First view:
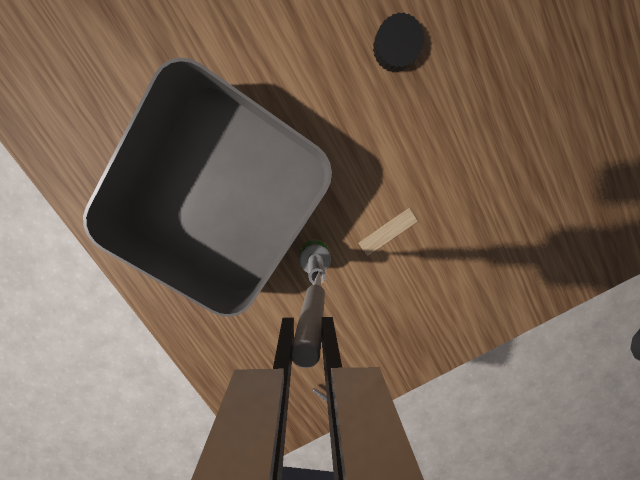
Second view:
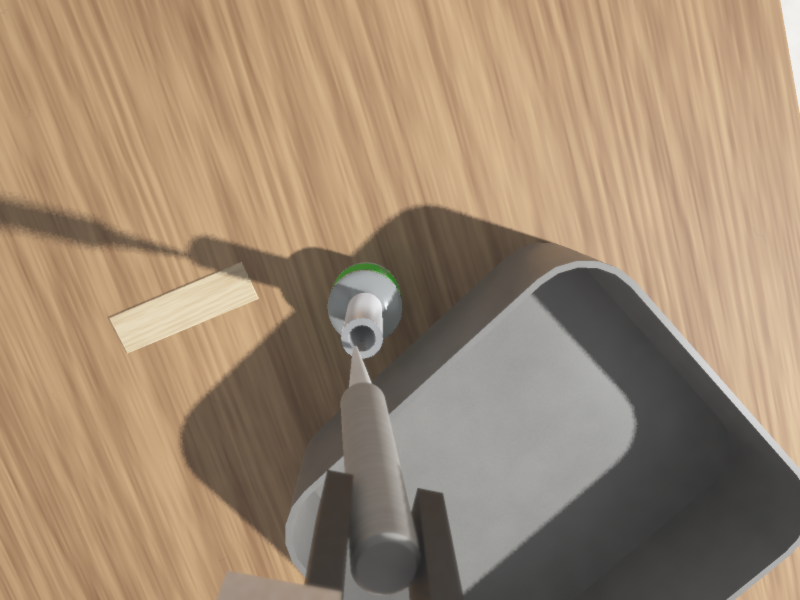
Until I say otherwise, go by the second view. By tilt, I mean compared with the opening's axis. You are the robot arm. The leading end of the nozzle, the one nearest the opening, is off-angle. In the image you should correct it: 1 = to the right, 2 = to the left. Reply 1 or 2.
1
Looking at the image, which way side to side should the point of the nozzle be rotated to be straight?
Right
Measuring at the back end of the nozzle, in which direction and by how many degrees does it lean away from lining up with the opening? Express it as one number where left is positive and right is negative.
-4.5°
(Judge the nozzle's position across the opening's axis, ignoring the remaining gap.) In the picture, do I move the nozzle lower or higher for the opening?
Move it higher in the picture.
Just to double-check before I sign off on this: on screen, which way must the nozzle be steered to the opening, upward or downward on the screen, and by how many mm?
Upward, 3.1 mm
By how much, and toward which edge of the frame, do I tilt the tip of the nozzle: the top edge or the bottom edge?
3.0° toward the bottom edge
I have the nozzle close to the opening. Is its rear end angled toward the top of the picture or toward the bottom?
Bottom
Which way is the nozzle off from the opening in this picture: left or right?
left
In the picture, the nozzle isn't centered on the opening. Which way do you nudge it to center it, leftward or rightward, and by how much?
Rightward, 2.4 mm
